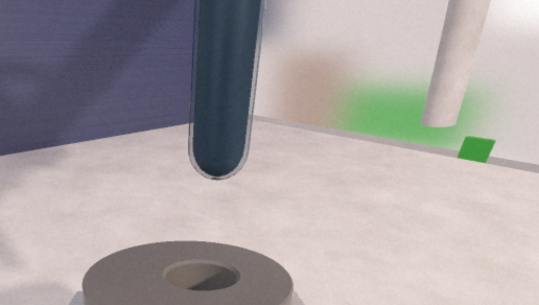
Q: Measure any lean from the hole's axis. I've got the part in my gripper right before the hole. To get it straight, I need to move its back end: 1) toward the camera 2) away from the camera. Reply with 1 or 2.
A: 2
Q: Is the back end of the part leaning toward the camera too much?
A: Yes
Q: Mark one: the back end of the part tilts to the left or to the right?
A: right
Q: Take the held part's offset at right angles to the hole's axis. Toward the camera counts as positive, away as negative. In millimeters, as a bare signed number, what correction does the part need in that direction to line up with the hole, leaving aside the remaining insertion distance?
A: 5
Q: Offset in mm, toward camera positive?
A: -5 mm
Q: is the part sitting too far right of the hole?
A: yes
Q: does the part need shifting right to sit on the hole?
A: no
